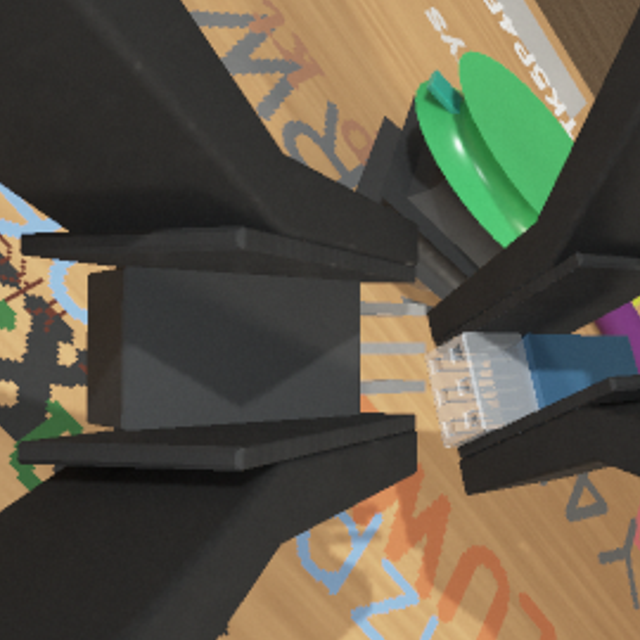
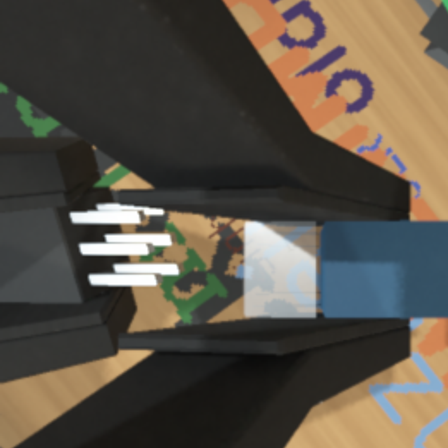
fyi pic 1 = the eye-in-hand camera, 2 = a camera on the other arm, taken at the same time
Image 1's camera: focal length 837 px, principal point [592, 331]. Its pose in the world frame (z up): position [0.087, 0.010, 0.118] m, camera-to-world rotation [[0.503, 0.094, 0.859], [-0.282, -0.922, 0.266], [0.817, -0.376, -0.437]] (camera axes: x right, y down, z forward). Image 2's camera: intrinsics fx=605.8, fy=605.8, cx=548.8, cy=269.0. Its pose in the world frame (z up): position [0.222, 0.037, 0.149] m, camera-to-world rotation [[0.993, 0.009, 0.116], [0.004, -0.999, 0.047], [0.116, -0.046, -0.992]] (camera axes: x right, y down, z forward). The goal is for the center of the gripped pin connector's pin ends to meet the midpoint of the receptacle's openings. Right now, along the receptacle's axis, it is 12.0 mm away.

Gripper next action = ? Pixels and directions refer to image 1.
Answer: Turn the gripped pin connector 19 degrees anticlockwise, as seen from its back end. Shift the gripped pin connector 6.2 mm toward the bottom of the picture and 5.8 mm further from the camera. Then slide it straight in.
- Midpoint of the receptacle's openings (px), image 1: [452, 390]
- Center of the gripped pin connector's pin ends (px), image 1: [410, 348]
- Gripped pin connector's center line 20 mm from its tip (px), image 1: [270, 348]
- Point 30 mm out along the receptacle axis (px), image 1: [264, 399]
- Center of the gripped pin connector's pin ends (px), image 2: [162, 243]
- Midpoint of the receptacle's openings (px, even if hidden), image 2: [260, 269]
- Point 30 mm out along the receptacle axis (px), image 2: [94, 269]
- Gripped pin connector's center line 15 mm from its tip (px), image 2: [76, 242]
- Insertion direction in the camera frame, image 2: [1.00, 0.00, -0.08]
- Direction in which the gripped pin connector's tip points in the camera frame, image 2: [0.99, 0.01, -0.11]
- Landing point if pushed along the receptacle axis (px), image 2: [234, 242]
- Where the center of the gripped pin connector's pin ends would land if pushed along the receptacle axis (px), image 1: [477, 348]
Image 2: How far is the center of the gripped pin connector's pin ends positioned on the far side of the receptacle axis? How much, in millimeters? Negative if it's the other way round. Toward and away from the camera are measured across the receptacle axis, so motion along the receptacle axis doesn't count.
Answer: -7.3
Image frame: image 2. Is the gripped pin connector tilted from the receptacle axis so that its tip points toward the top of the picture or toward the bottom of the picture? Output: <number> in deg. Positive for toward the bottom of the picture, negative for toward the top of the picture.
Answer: 0
